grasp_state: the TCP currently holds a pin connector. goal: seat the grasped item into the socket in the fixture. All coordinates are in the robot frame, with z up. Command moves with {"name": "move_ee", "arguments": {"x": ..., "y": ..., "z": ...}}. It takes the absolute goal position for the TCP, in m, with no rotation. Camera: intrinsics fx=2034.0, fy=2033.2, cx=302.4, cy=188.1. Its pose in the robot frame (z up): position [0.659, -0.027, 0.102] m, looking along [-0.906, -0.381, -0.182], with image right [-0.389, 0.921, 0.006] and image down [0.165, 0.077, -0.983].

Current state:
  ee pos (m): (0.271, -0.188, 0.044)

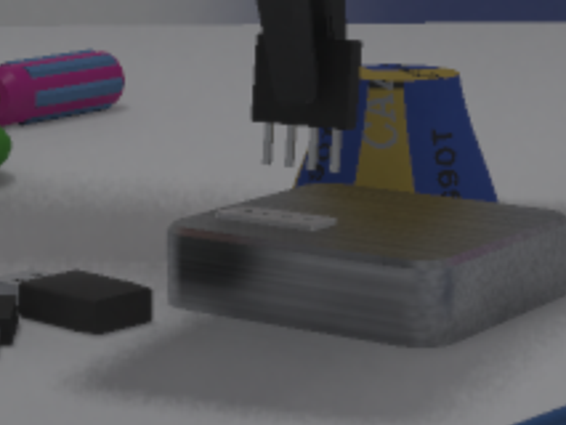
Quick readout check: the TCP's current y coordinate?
-0.188 m
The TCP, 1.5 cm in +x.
{"name": "move_ee", "arguments": {"x": 0.286, "y": -0.188, "z": 0.044}}
